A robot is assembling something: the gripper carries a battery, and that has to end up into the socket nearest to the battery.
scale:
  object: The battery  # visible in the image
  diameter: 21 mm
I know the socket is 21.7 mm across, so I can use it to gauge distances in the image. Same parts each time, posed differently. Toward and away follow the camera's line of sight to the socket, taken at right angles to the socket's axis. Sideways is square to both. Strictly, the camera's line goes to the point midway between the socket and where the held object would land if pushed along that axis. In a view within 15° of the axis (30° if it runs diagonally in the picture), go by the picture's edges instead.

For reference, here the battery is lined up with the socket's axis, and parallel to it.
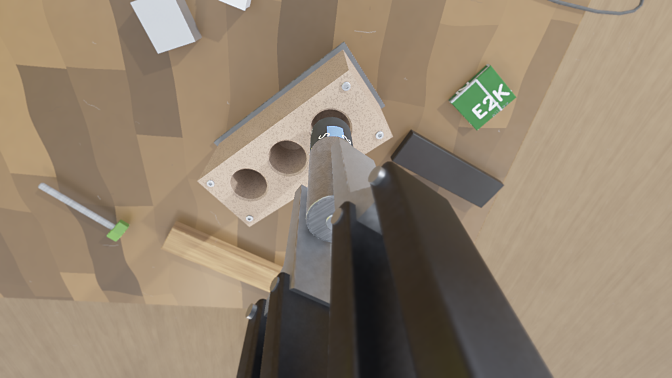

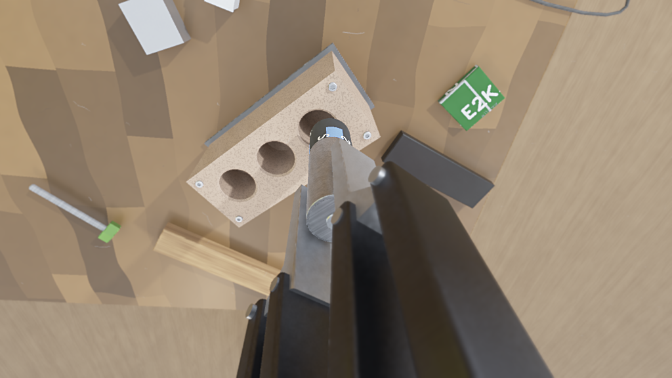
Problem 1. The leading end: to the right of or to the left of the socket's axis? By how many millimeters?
6 mm right

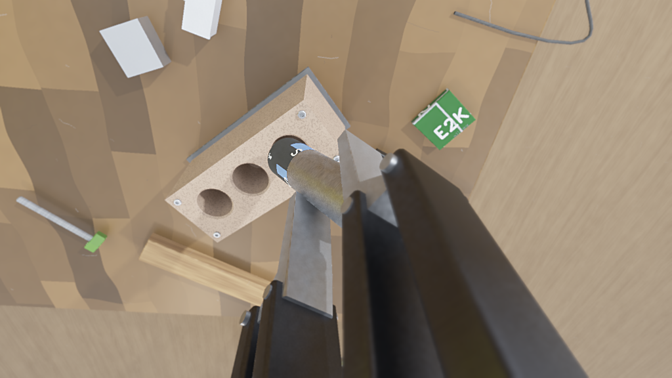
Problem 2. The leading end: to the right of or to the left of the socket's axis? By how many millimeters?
1 mm left

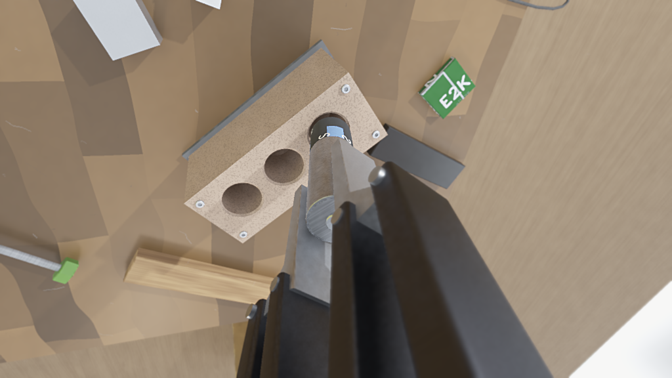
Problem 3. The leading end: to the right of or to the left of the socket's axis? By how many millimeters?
0 mm
